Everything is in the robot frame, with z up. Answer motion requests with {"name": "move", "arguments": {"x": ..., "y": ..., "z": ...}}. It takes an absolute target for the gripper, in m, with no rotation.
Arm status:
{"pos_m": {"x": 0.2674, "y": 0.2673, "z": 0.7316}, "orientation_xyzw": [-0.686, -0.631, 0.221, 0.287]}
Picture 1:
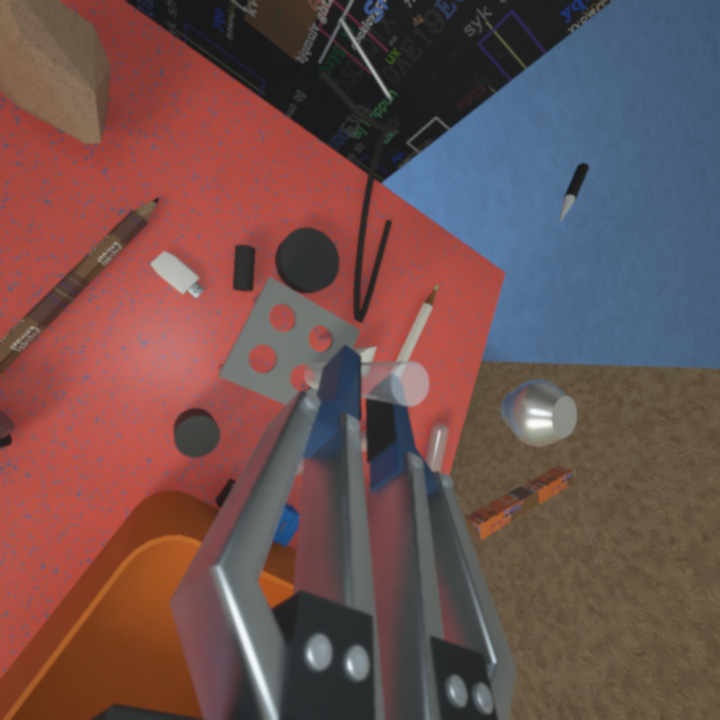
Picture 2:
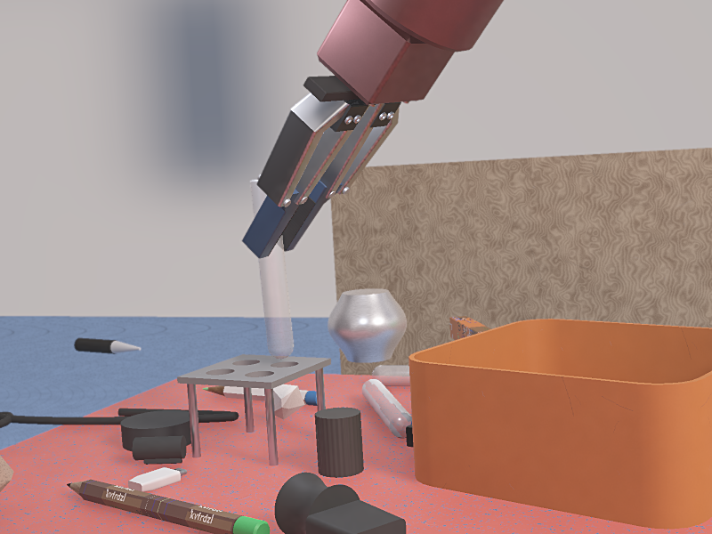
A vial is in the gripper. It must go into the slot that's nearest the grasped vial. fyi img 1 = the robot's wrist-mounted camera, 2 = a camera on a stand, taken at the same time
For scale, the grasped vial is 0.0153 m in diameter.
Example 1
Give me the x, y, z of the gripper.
{"x": 0.2674, "y": 0.2673, "z": 0.7316}

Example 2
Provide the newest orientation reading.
[-0.686, -0.631, 0.221, 0.287]
